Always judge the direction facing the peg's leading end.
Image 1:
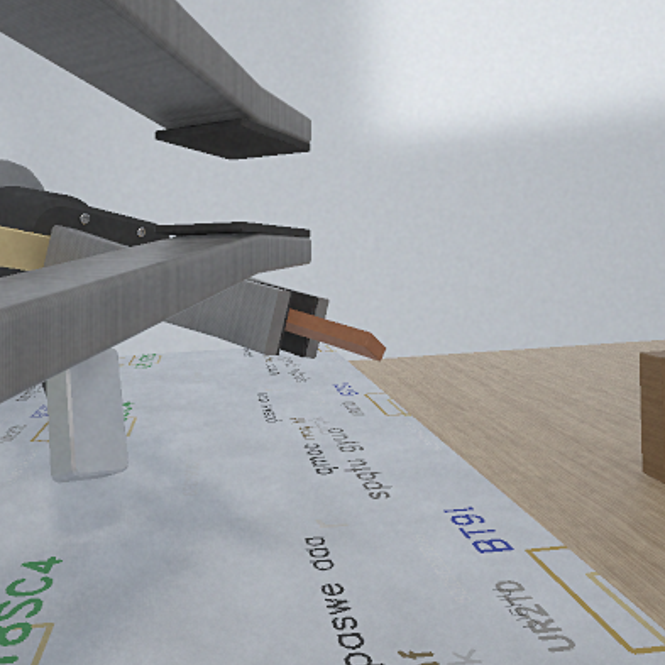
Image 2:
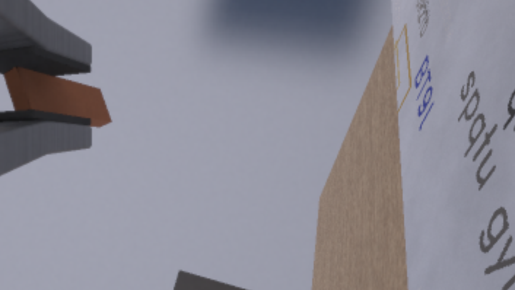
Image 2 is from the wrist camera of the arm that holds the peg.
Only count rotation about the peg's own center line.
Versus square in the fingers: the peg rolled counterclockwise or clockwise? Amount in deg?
21 deg clockwise
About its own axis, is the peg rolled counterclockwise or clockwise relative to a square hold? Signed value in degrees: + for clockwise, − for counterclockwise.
21
